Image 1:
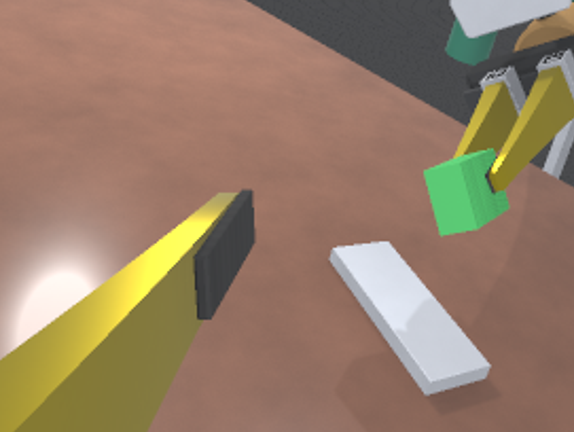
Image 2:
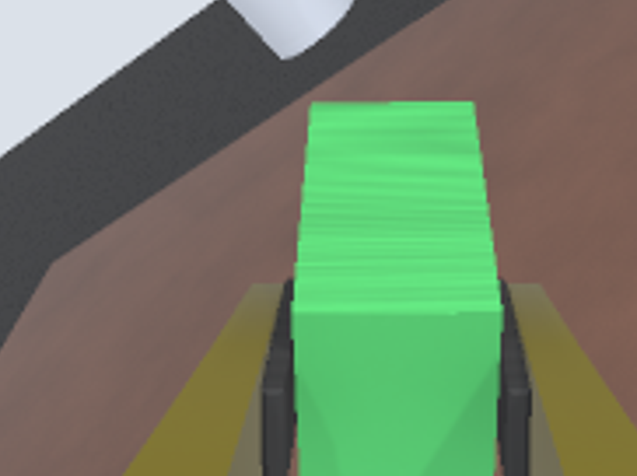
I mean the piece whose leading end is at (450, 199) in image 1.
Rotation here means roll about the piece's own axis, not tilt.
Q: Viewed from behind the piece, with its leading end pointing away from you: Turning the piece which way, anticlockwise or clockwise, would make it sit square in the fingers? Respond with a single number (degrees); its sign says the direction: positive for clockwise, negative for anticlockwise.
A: 0
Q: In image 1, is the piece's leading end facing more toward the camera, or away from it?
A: toward
